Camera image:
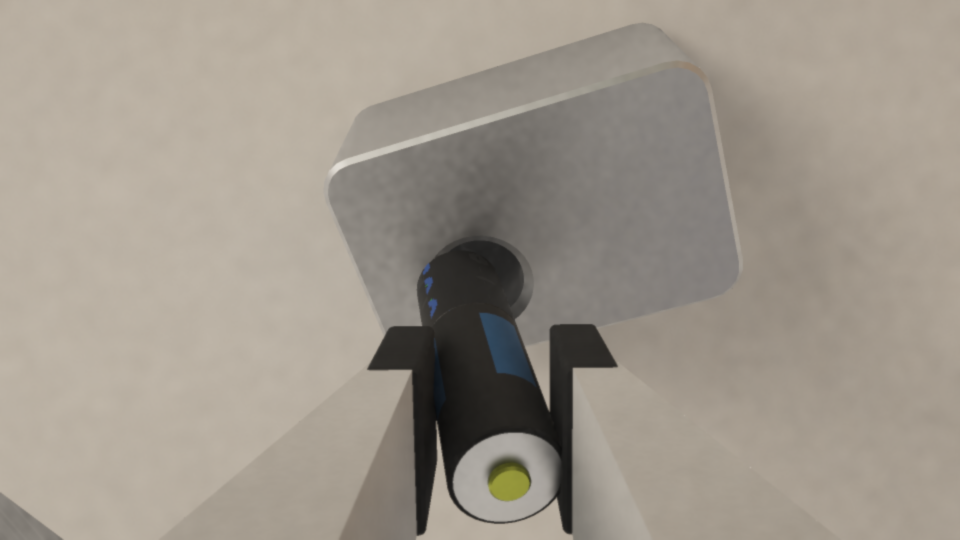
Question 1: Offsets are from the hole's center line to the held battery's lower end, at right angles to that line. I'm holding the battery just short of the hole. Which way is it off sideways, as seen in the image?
Left.
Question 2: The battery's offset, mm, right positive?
-4 mm
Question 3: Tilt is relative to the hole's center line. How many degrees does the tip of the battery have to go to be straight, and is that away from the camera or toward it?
2.7°, toward the camera
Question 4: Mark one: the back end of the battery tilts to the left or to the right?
right
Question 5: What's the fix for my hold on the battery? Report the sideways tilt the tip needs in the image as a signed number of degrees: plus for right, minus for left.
8.3°
